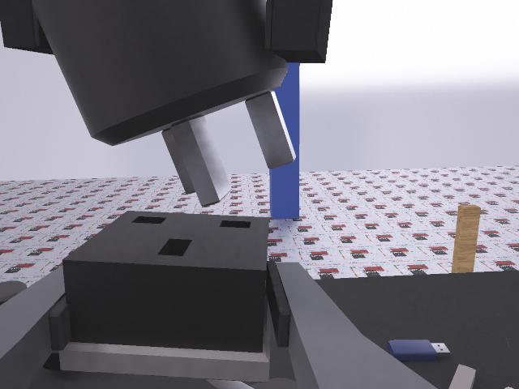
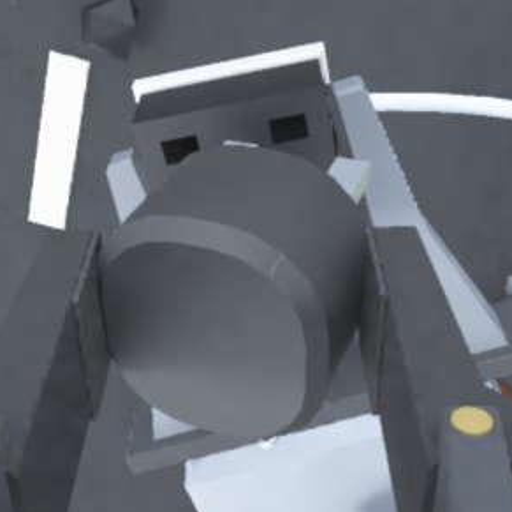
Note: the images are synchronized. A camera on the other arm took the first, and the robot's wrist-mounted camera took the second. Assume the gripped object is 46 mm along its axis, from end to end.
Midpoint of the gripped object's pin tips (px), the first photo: (228, 188)
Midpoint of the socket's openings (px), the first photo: (183, 234)
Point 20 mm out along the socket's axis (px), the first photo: (182, 148)
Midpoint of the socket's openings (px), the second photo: (244, 182)
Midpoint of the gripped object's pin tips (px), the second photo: (297, 204)
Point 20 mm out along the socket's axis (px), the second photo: (244, 227)
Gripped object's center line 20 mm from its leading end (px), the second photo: (261, 258)
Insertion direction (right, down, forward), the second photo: [-0.02, -0.56, 0.83]
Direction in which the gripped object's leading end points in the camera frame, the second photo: [0.34, -0.59, 0.74]
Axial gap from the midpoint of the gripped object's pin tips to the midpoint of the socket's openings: 11.7 mm
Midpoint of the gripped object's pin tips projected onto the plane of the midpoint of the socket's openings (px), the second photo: (295, 178)
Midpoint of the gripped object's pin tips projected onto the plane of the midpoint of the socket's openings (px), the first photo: (227, 238)
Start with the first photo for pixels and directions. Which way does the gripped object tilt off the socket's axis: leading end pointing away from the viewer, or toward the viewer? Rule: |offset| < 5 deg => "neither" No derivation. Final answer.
neither
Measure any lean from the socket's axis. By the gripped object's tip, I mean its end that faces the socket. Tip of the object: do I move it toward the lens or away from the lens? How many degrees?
Away from the lens, 4°
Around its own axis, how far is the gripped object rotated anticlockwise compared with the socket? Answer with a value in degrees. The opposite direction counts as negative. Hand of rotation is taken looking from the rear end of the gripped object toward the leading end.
-11
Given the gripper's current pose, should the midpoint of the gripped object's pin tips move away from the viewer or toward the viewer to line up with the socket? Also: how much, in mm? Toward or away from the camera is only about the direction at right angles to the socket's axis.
3.0 mm away
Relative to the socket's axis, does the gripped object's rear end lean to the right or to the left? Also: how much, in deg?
21 deg left
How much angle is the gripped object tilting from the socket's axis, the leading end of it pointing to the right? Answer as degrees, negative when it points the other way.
+21
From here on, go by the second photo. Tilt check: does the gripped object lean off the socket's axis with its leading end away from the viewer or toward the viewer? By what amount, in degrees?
4 deg toward
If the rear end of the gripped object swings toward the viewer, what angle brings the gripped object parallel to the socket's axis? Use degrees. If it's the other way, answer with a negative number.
+4
